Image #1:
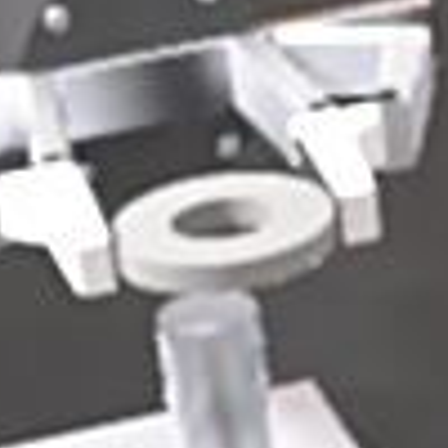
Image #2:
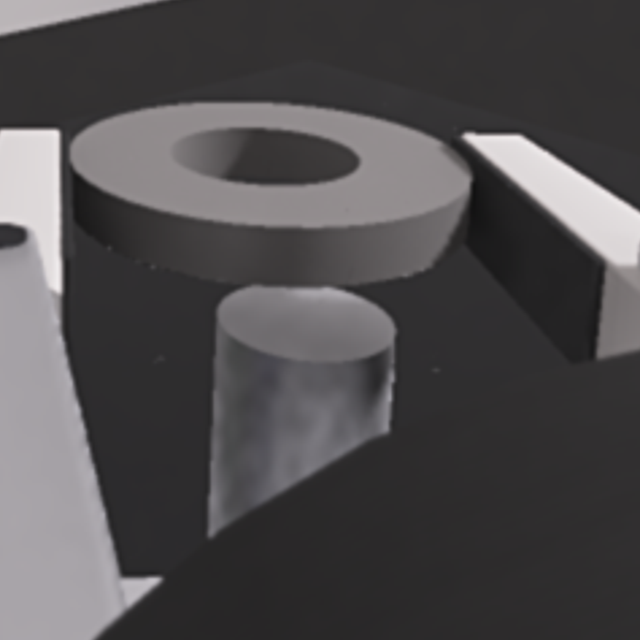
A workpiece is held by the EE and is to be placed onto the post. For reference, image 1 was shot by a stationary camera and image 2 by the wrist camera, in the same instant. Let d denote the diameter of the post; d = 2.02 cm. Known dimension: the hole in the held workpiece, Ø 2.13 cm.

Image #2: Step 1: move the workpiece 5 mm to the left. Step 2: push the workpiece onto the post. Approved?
Not yet. That move goes the wrong way. Move the workpiece 5 mm to the right. Then guide it straight on.
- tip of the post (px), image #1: (206, 311)
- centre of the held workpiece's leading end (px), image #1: (225, 247)
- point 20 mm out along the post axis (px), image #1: (194, 220)
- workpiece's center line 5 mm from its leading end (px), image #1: (222, 224)
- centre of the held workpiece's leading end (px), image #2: (262, 207)
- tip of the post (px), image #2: (304, 319)
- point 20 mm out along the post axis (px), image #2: (313, 153)
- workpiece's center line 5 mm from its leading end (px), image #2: (263, 165)
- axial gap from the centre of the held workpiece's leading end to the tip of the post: 13 mm
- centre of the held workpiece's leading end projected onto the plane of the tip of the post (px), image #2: (257, 316)
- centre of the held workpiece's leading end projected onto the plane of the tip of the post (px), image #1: (233, 308)
